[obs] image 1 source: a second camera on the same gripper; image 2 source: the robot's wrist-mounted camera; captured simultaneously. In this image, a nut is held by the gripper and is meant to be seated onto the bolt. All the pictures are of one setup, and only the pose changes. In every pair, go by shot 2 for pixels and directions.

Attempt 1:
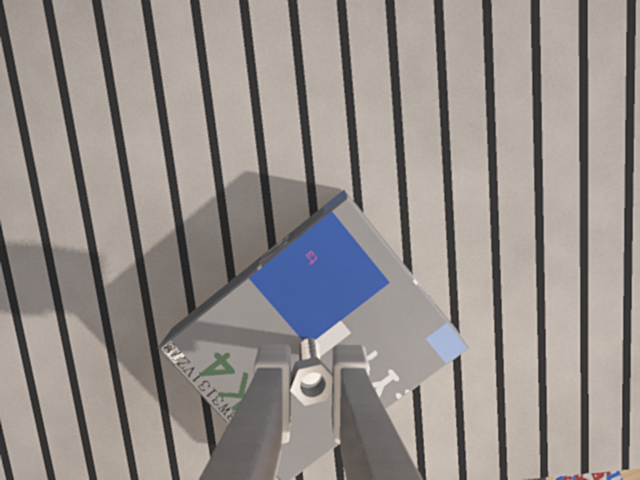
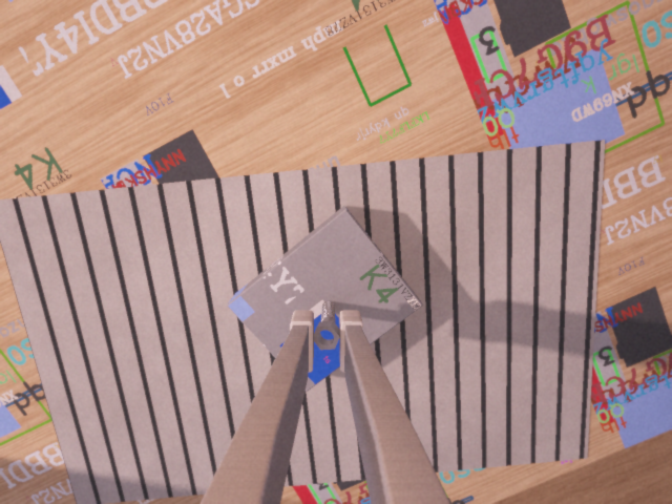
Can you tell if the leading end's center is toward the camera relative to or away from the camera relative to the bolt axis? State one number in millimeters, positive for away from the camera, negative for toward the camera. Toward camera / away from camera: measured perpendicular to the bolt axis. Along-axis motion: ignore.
+2.4
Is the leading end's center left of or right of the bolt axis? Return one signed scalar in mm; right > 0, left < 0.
0.0

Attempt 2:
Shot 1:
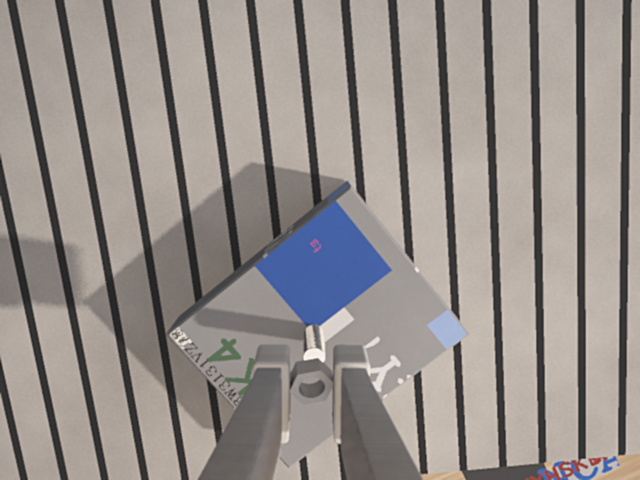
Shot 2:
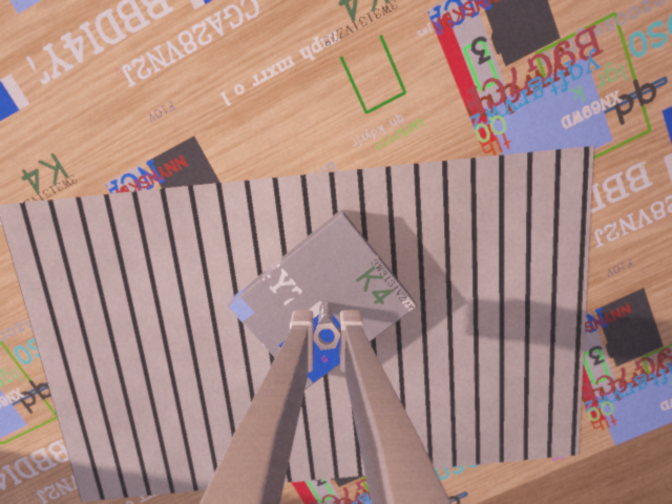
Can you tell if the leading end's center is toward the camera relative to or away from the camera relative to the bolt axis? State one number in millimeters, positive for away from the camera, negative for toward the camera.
+0.1
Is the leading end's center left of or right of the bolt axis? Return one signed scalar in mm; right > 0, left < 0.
+1.4

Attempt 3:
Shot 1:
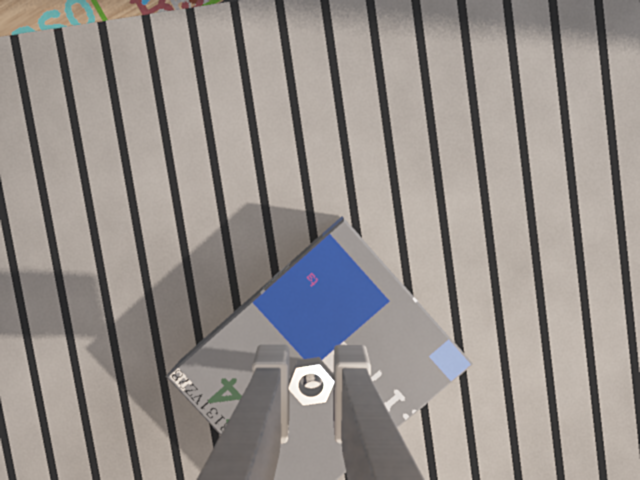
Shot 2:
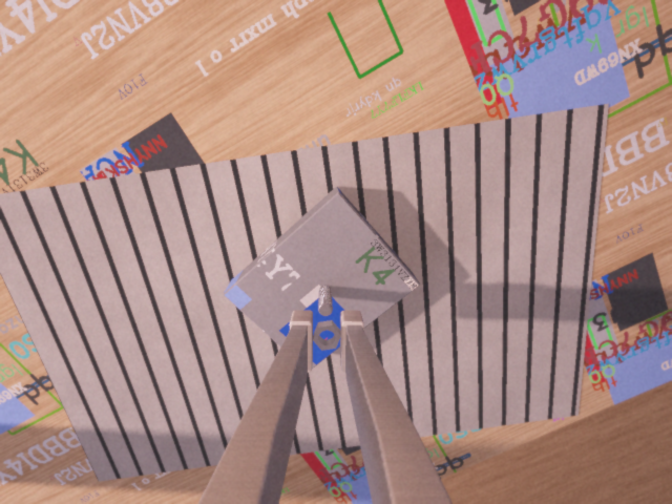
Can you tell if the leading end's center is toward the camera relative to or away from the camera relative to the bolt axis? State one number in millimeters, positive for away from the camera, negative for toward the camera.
+8.5
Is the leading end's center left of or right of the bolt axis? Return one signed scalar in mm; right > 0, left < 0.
+0.3
